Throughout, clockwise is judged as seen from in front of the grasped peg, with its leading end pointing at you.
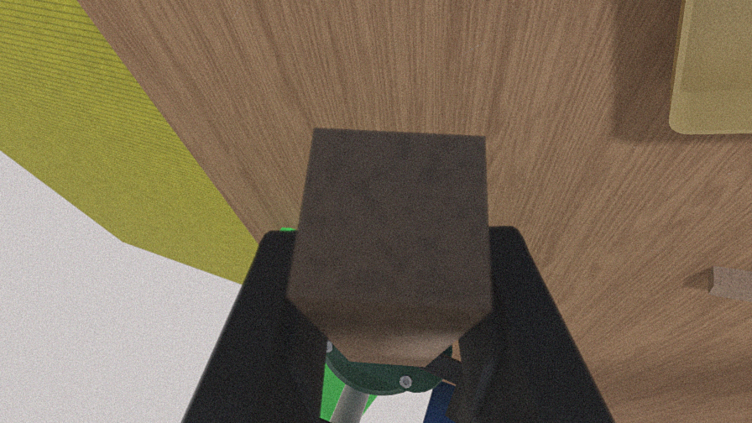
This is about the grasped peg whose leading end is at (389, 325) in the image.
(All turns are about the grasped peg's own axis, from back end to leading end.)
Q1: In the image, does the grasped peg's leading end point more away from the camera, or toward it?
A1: away

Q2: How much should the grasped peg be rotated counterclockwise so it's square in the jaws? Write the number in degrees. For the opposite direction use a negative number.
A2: -5
